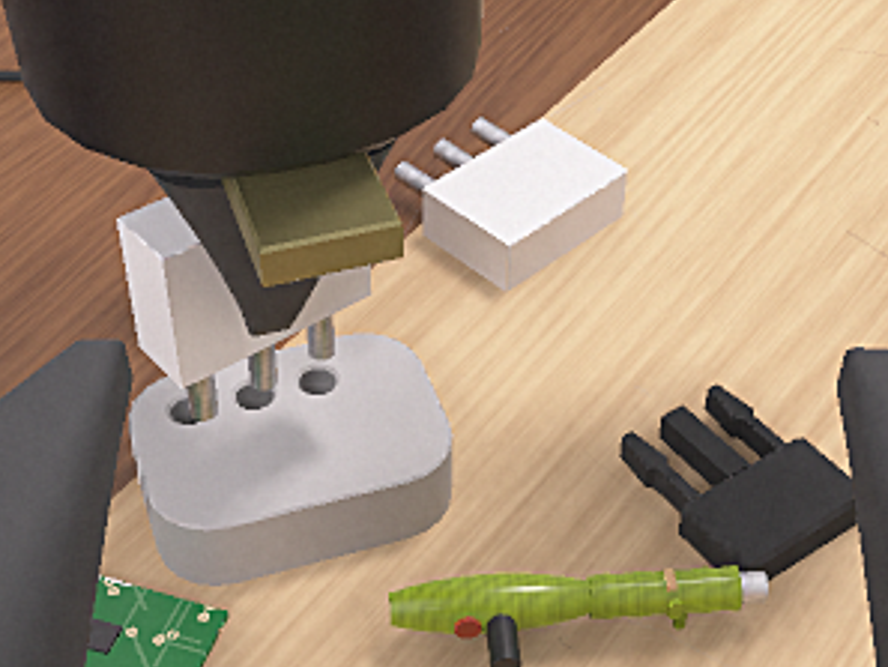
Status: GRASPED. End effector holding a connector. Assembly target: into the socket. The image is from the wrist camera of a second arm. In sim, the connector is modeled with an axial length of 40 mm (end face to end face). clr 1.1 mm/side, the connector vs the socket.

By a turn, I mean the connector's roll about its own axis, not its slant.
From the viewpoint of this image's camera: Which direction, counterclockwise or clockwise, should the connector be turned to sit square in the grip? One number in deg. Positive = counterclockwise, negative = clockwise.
-20
